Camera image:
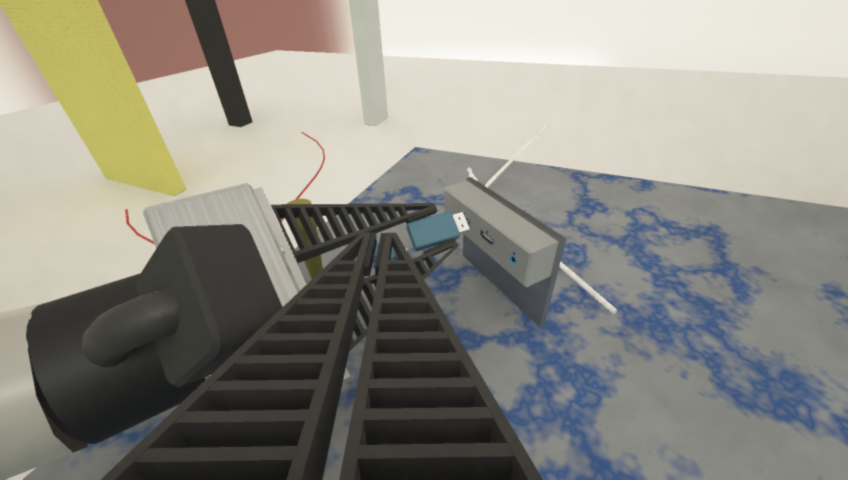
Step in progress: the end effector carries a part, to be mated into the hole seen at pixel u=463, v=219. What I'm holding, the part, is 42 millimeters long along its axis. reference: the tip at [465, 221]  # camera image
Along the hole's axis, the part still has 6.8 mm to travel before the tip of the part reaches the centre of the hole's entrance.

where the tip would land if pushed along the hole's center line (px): [473, 219]
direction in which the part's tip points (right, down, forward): [0.93, -0.28, 0.23]
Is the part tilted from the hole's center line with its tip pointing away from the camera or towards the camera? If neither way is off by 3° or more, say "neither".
towards
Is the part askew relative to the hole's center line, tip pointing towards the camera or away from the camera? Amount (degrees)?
towards, 8.8°
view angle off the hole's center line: 60.5°
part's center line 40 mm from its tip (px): [414, 236]
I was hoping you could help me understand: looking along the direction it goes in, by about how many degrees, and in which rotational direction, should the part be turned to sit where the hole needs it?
34.7° counterclockwise
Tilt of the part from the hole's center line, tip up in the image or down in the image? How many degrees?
down, 2.8°
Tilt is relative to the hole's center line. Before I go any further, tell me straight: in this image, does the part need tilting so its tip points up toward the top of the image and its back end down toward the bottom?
Yes
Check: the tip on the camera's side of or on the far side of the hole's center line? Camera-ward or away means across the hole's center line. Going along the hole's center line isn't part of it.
camera's side
